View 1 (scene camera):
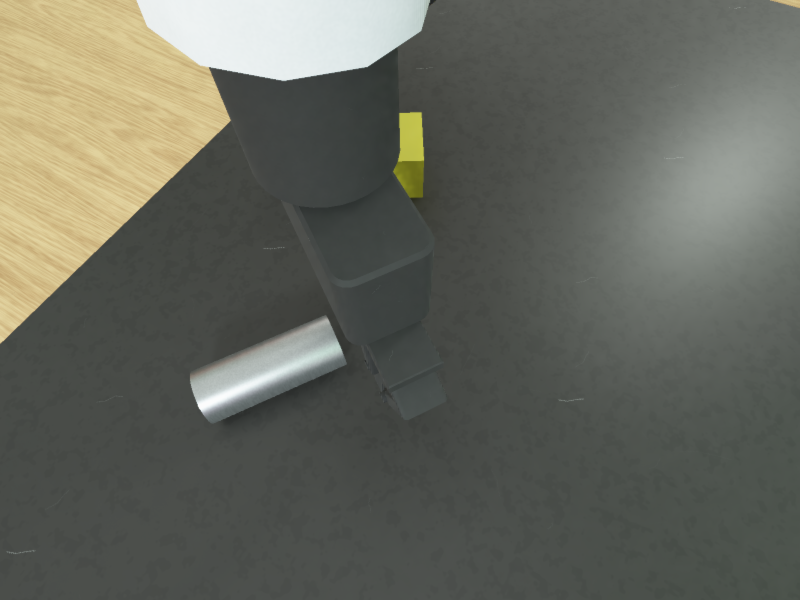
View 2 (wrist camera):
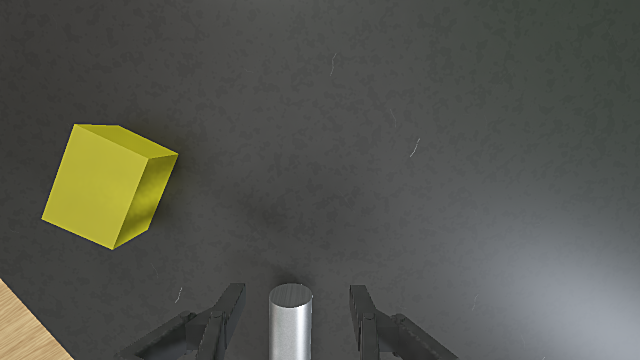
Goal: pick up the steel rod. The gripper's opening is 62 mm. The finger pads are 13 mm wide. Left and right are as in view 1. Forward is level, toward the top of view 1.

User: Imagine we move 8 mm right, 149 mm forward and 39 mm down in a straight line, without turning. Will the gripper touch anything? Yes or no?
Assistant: Yes
